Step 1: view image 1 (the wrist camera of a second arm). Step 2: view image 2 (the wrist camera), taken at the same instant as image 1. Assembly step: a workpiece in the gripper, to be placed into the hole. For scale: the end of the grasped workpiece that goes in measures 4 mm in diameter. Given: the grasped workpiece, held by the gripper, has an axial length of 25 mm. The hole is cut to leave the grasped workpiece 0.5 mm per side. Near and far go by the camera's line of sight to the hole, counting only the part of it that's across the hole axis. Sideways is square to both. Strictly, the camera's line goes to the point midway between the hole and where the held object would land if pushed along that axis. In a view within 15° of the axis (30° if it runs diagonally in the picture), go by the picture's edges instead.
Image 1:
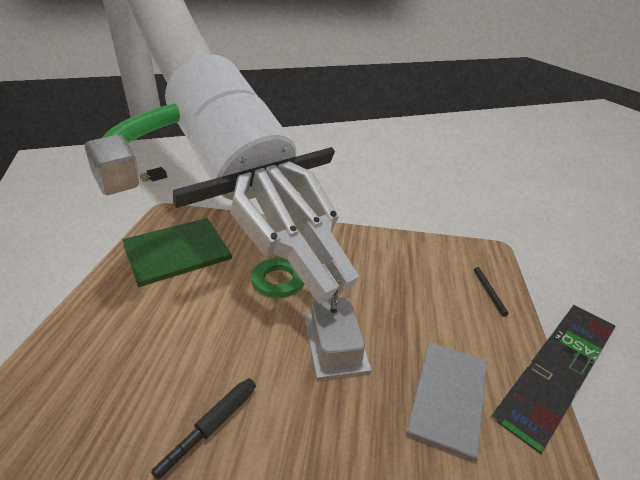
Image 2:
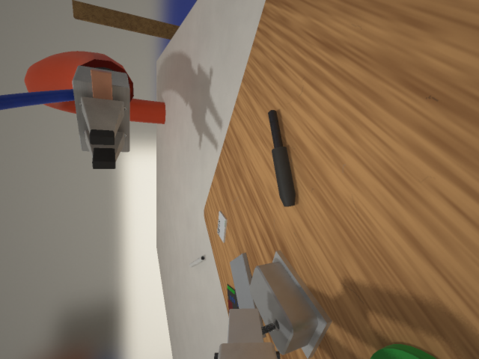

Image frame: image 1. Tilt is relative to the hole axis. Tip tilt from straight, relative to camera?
2° toward the camera.
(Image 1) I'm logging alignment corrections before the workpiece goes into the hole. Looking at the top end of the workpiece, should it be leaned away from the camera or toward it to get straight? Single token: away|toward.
toward
